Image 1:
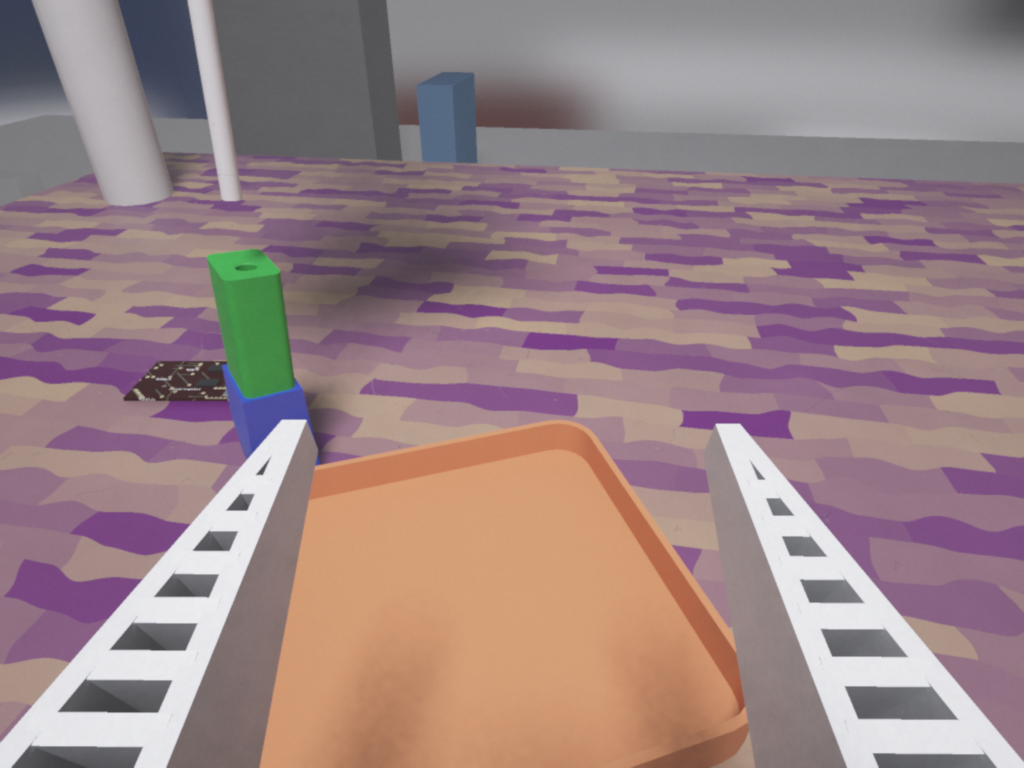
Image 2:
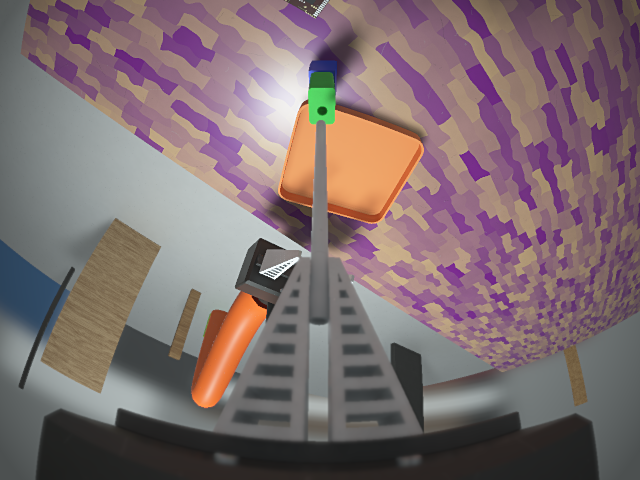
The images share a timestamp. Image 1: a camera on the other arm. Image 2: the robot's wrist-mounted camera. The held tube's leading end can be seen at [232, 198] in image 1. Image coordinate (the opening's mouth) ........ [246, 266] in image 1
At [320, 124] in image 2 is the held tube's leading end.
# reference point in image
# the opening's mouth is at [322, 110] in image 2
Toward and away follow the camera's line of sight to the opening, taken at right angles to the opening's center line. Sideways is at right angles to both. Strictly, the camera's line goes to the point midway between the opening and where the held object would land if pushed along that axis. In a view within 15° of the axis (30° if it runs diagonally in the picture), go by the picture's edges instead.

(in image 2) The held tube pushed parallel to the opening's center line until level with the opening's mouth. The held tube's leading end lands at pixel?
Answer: [321, 110]
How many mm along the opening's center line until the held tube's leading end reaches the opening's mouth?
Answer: 23.4 mm
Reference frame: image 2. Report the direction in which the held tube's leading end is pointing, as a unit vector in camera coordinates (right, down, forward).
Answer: [0.01, -0.75, 0.66]
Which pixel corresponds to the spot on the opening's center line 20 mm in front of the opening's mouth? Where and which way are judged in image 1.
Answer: [237, 208]
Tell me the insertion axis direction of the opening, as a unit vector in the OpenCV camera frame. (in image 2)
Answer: [0.01, -0.75, 0.66]
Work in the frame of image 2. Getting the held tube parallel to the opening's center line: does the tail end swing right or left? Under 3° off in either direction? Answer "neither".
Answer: neither
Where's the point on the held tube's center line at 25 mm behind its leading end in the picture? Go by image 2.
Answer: [320, 142]
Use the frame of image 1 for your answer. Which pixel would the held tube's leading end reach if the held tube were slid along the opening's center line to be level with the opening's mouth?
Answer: [243, 267]
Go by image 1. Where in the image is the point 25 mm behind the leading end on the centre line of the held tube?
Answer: [218, 116]
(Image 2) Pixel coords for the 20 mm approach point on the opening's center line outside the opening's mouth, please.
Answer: [322, 122]
